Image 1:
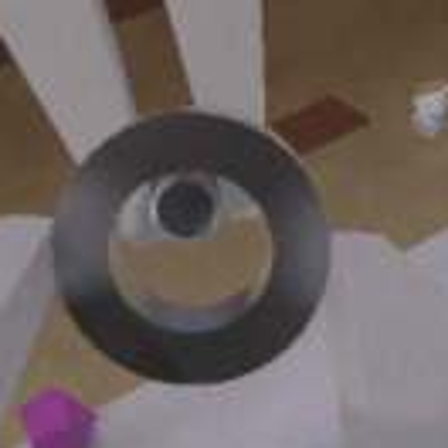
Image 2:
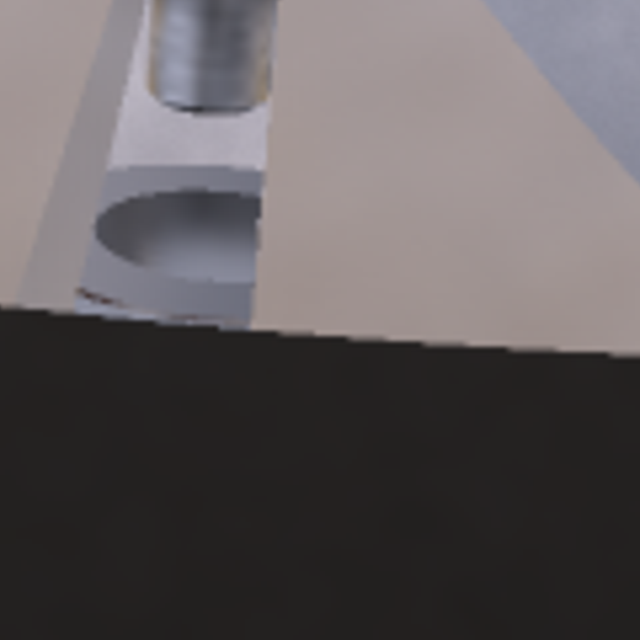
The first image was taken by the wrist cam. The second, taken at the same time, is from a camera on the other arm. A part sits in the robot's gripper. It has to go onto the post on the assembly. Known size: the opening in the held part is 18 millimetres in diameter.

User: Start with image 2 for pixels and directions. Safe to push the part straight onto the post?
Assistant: Yes. It's lined up and straight, so guide it straight on.
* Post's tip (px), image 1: (185, 209)
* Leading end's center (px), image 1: (194, 232)
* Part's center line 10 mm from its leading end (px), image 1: (191, 249)
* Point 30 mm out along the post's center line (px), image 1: (170, 261)
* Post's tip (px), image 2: (206, 98)
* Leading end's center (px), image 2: (216, 233)
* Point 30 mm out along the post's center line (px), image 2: (178, 464)
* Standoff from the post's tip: 11 mm
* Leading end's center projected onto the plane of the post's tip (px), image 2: (227, 94)
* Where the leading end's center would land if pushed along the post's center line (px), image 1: (198, 216)
